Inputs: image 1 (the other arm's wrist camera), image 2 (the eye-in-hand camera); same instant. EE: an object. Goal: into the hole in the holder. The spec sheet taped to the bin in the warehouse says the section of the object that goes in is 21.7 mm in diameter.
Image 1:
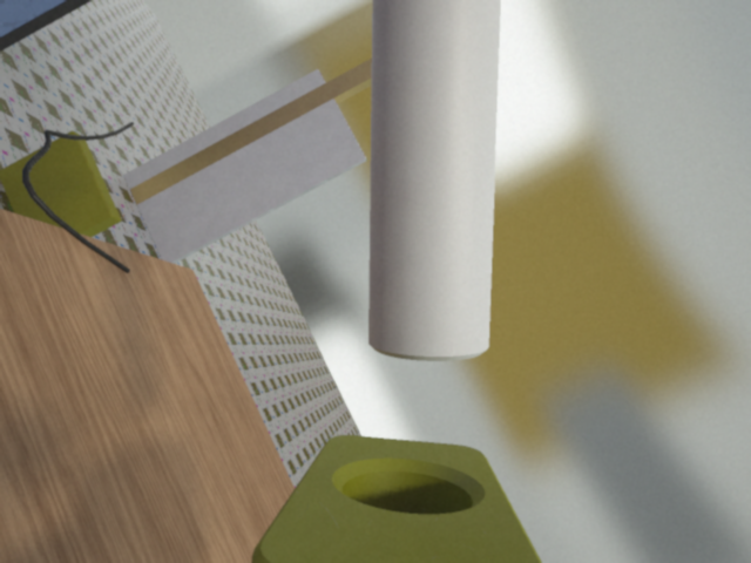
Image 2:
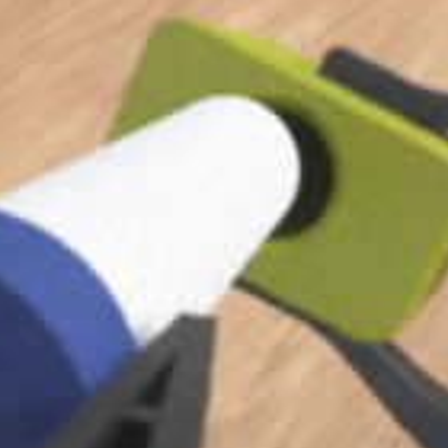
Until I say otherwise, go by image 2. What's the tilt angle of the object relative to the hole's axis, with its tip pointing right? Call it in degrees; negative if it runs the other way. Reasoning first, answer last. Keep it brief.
Tip at [229, 168]
50 mm back along its center line: [154, 229]
If it were straight, that would be at [110, 181]
The difference has a component of 39.9 px right
At about 8.03 px/mm, that's 39.9 / 8.03 = 5.0 mm
Its tail end leans asin(5.0 / 50) = 6° that way, so its tip points left
=> -6
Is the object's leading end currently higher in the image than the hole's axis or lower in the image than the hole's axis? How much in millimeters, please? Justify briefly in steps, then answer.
Tip at [229, 168], hole at [268, 175]
Gap along the axis ≈ 23.8 mm
Pushed straight in, it lands at [267, 163]
Its miss has a component of 12.0 px up in the image
Scale that way ≈ 5.87 px/mm
Offset = 12.0 / 5.87 = 2.0 mm
=> higher, 2.0 mm
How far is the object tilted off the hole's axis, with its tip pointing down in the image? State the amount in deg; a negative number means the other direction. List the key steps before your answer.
Tip at [229, 168]
50 mm back along its center line: [154, 229]
If it were straight, that would be at [110, 181]
The difference has a component of 47.3 px down in the image
At about 8.59 px/mm, that's 47.3 / 8.59 = 5.5 mm
Its tail end leans asin(5.5 / 50) = 6° that way, so its tip points up in the image
=> -6
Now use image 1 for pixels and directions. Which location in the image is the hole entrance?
[408, 481]
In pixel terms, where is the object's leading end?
[427, 348]
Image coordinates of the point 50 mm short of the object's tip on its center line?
[434, 62]
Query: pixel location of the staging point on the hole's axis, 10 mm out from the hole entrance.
[412, 425]
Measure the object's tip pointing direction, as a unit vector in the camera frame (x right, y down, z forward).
[-0.01, 1.00, 0.10]
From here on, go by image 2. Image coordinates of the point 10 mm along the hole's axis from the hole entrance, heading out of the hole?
[253, 177]
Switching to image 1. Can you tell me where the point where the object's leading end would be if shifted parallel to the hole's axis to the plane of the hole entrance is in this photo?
[417, 480]
